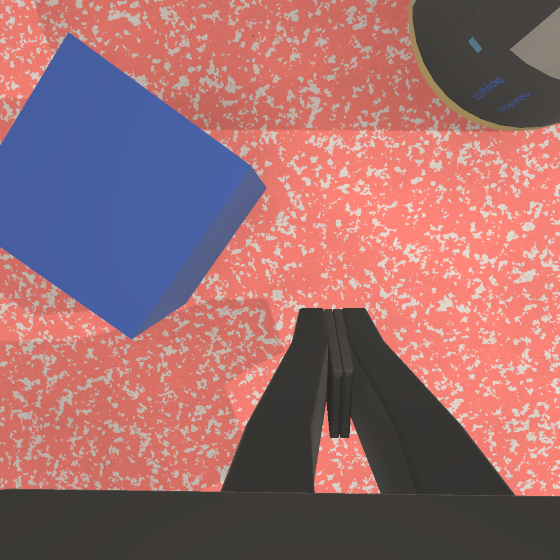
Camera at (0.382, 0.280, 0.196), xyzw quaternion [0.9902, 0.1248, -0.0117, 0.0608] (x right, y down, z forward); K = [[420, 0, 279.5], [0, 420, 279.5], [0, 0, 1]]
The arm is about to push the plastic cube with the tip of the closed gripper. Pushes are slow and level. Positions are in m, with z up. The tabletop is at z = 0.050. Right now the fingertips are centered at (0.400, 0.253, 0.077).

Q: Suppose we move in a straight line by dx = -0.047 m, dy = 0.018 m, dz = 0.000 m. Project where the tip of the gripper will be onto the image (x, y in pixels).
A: (188, 236)

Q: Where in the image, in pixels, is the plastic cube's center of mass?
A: (140, 199)

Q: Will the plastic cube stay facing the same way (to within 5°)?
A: Yes

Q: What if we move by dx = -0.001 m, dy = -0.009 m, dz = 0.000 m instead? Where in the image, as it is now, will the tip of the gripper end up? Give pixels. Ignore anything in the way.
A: (321, 367)

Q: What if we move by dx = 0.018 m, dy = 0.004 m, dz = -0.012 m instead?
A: (387, 330)

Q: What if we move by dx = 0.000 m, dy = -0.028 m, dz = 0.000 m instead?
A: (307, 427)
